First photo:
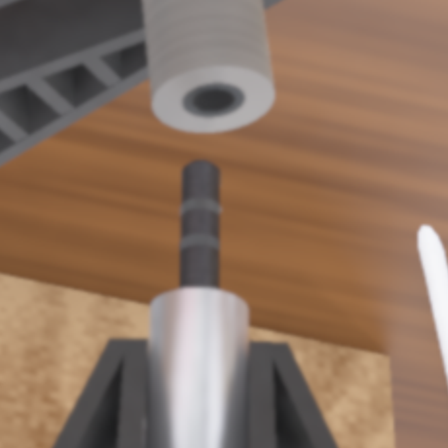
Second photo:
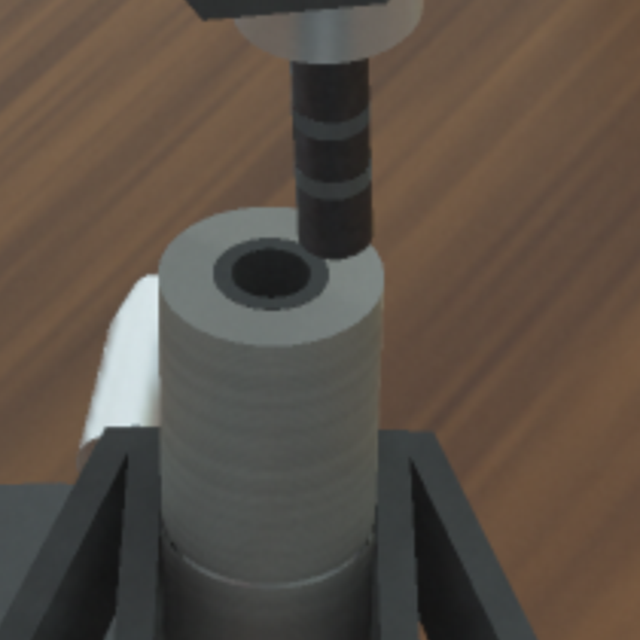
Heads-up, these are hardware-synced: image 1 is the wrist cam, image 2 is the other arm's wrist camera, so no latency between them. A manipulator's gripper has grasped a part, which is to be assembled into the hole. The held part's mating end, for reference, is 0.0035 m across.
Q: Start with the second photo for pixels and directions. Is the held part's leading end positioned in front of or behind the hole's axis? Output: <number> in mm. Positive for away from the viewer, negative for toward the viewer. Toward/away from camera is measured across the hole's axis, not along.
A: -3
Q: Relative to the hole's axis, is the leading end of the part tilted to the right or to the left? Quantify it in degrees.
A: 3° right
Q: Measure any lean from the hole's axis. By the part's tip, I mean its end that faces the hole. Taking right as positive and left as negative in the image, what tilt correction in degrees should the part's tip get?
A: -3°
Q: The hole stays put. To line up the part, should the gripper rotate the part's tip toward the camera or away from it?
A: Rotate the tip 6° toward the camera.
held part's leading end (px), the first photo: (201, 166)
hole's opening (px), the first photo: (213, 100)
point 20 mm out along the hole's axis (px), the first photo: (237, 305)
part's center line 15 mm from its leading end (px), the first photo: (198, 320)
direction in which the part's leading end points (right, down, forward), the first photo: [0.03, -0.83, 0.56]
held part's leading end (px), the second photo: (335, 242)
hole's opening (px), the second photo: (270, 273)
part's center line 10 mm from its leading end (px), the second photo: (329, 75)
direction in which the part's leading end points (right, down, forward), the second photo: [0.06, 0.81, 0.59]
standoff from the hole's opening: 4 mm
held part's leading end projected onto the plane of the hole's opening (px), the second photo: (333, 315)
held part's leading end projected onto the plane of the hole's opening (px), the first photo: (196, 125)
